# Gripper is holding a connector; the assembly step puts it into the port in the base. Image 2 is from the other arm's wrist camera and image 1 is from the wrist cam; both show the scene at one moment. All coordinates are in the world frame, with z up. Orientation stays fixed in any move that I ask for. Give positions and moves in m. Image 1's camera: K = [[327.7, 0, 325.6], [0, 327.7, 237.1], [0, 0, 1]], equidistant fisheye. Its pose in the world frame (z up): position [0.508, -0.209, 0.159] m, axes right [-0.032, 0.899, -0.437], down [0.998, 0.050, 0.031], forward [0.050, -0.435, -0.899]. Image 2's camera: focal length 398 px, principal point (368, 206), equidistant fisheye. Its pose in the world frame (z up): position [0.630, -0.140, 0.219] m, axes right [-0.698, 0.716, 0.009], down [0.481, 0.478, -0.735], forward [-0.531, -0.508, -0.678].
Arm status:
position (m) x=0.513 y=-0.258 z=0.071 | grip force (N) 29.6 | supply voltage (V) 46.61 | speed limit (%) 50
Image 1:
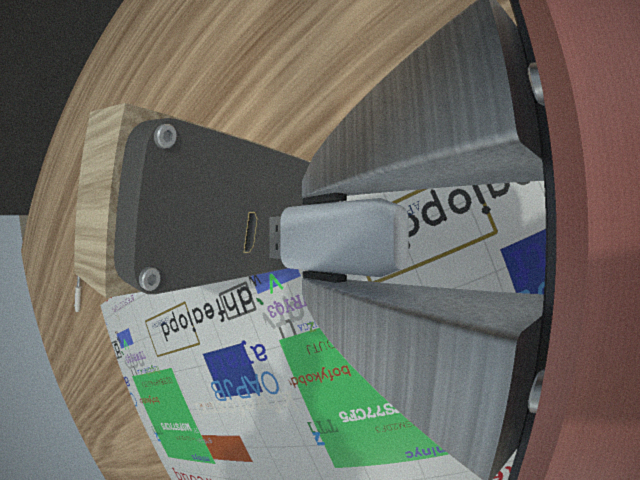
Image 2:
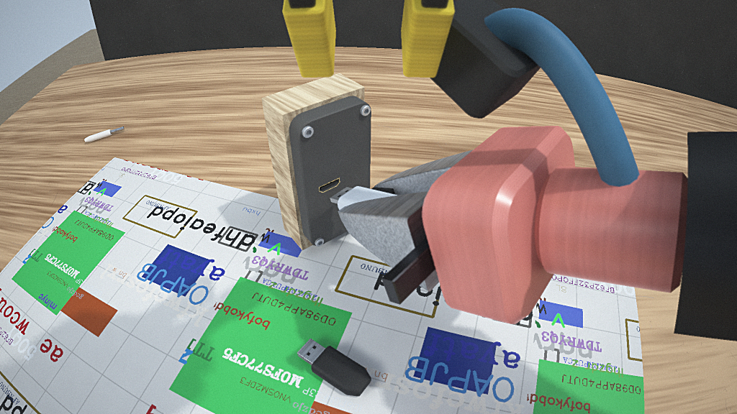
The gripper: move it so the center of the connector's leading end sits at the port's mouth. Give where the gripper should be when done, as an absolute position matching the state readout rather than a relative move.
x=0.512 y=-0.268 z=0.072
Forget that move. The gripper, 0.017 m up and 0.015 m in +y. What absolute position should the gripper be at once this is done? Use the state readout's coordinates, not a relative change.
x=0.513 y=-0.243 z=0.088
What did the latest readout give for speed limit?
50%
